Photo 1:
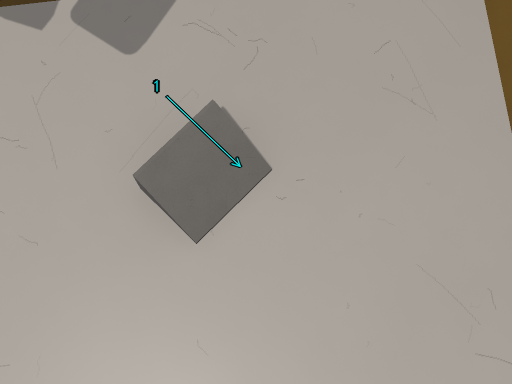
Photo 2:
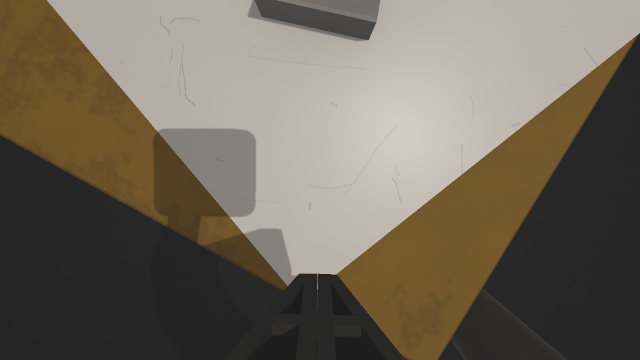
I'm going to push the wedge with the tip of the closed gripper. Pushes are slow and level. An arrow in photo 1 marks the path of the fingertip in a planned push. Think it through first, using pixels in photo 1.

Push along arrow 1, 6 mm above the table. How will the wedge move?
Center of mass: (197, 167)
Path: (166, 96) to (240, 166)
Looking along the push, its line passes 17 mm left of the center of mass.
Pushing on the left turns it clockwise.
Answer: It slides, and turns clockwise by about 55° (seen from above).
